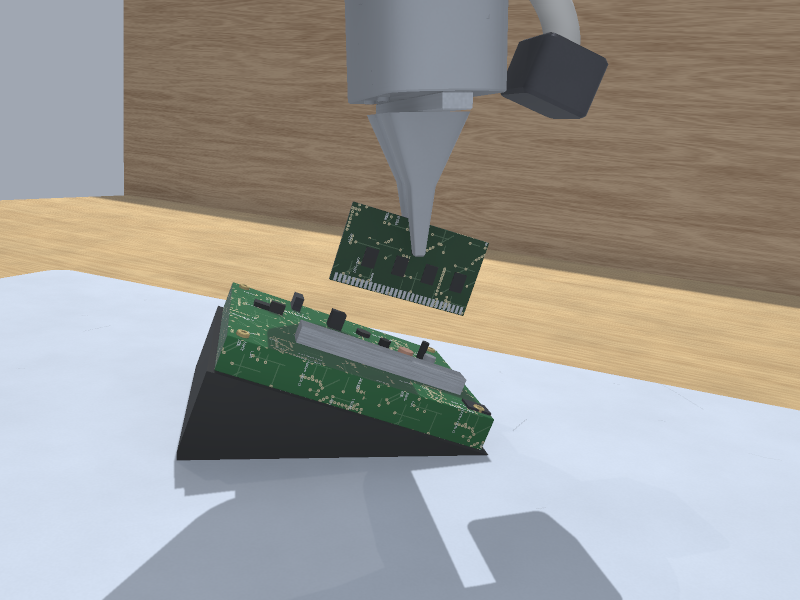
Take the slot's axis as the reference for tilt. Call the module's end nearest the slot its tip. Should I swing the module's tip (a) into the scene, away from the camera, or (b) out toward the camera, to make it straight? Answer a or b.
b

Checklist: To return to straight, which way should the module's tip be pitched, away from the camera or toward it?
The tip should be pitched 3.2° toward the camera.

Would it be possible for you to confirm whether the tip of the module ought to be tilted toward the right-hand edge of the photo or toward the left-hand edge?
It ought to be tilted toward the left-hand edge.

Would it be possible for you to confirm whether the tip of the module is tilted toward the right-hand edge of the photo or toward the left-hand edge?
It is tilted toward the right-hand edge.

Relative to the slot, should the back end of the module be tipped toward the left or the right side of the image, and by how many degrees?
Toward the right side, 3.5 degrees

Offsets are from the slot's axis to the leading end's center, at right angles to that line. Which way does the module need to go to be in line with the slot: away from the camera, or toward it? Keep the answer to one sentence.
It needs to go toward the camera.

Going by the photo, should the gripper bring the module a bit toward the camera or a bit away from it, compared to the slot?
A bit toward the camera, 30.6 mm.

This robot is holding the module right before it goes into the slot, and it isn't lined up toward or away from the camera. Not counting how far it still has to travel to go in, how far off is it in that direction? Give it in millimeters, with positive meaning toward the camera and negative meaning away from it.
-30.6 mm

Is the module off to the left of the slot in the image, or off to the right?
It's off to the left.
